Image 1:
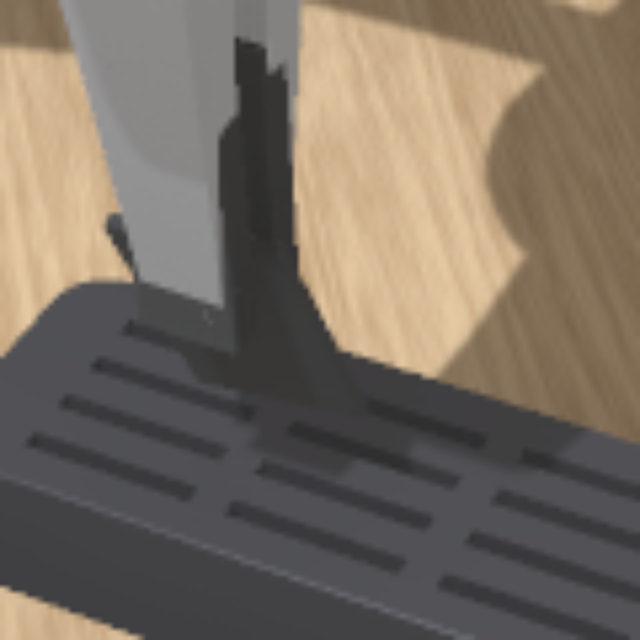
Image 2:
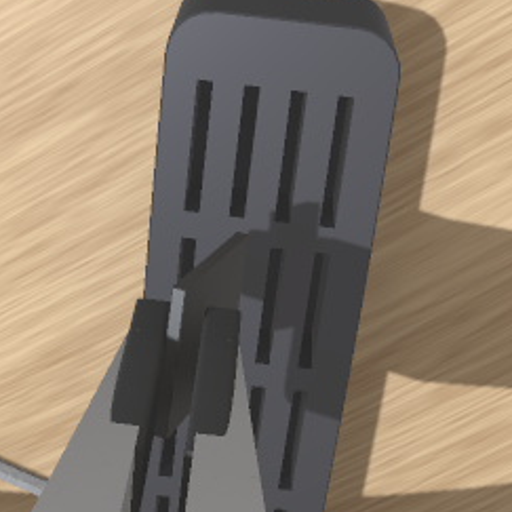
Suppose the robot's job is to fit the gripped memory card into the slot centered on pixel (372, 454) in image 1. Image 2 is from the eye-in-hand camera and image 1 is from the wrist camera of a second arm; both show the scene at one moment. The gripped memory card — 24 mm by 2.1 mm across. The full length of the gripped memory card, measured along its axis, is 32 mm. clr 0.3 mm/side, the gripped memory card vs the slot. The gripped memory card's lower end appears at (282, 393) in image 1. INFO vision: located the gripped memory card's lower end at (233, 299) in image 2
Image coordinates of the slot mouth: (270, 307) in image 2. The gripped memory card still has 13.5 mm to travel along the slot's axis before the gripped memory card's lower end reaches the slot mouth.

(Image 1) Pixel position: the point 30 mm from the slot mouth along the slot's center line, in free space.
(362, 279)
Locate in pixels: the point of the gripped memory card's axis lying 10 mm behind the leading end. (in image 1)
(255, 347)
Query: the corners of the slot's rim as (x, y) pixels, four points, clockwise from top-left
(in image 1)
(293, 420), (462, 476), (453, 490), (283, 433)
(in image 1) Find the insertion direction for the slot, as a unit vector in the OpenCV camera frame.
[0.01, 0.70, 0.71]
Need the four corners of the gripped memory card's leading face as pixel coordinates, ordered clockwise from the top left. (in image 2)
(237, 231), (249, 233), (230, 365), (218, 362)
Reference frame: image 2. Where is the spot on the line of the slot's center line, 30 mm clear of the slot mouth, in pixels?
(266, 400)
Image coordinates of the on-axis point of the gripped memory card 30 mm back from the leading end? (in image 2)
(173, 360)
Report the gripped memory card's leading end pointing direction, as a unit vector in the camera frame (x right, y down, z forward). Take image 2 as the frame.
[0.28, -0.07, 0.96]
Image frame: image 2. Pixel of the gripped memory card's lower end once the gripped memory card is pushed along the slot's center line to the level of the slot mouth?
(237, 262)
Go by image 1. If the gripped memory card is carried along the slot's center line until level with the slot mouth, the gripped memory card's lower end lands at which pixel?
(289, 469)
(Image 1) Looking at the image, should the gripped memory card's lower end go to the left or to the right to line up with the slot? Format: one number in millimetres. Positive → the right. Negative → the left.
10.9
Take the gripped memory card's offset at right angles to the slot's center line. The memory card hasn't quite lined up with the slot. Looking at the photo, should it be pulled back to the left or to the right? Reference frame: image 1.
It should be pulled back to the right.
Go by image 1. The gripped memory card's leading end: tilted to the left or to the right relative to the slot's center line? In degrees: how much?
right, 15.6°
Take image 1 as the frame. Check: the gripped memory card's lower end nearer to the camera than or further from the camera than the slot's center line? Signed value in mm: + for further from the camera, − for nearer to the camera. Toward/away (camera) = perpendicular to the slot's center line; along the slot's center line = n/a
-1.6
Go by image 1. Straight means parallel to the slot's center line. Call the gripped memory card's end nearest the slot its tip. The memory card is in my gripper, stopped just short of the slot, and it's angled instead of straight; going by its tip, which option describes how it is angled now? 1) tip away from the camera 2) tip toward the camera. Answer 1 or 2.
1
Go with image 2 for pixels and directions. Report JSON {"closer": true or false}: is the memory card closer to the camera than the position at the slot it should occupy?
{"closer": true}
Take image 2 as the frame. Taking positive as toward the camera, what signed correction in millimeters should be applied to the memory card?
-8.9 mm
